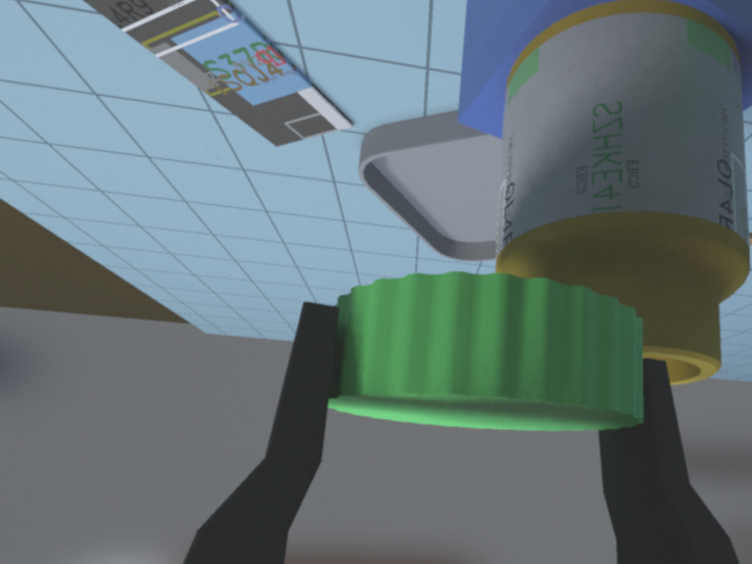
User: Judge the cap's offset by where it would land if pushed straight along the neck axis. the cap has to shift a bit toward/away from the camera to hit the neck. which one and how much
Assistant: away, 42 mm

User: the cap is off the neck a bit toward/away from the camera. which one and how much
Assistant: toward, 42 mm

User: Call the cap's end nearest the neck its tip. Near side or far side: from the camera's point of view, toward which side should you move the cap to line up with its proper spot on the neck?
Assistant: Far side

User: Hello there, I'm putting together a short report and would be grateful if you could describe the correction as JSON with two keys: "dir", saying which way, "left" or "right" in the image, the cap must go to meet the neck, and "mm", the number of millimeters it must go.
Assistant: {"dir": "right", "mm": 28}

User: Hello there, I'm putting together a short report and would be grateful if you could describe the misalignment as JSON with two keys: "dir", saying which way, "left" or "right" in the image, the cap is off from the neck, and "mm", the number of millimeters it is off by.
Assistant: {"dir": "left", "mm": 28}

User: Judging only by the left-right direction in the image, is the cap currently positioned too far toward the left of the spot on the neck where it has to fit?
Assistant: Yes
